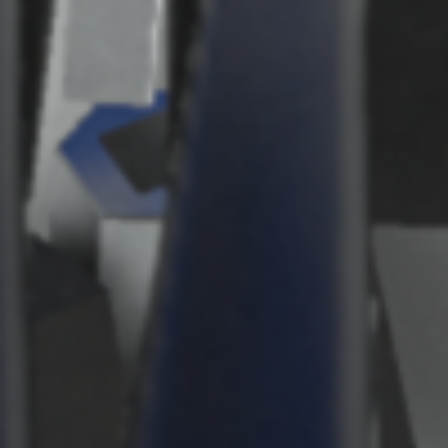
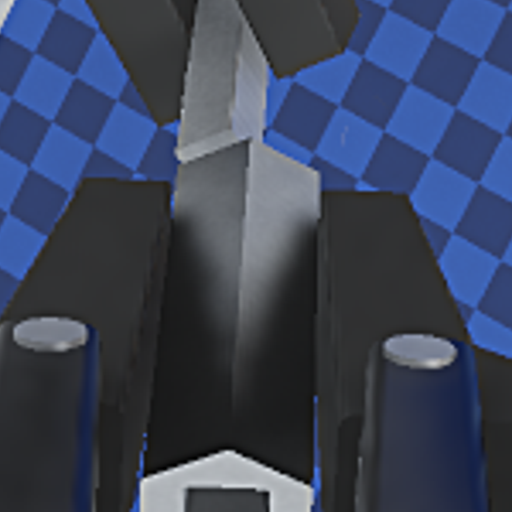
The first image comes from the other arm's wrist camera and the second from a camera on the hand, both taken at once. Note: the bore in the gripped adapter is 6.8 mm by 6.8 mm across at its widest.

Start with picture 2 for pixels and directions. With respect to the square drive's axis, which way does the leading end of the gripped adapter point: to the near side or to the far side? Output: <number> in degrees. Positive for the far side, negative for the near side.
-1

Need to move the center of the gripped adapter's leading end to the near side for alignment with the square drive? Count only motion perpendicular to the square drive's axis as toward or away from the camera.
no

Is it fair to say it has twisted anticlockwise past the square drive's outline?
No

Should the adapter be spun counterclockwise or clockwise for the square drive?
Counterclockwise

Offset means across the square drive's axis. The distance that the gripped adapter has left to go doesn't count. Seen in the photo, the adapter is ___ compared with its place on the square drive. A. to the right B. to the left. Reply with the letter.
A

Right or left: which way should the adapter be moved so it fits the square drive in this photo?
left
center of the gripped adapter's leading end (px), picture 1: (156, 150)
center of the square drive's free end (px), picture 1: (109, 71)
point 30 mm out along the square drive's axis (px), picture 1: (93, 362)
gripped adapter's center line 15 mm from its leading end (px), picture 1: (146, 292)
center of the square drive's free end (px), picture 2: (218, 163)
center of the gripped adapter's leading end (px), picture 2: (247, 197)
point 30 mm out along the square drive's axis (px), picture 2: (193, 385)
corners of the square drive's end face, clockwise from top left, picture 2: (173, 151), (230, 128), (261, 174), (205, 196)
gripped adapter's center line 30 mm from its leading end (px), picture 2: (230, 441)
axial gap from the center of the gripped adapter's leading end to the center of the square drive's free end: 7.3 mm
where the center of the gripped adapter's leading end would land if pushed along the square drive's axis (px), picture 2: (251, 149)
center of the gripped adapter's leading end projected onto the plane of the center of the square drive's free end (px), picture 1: (162, 74)
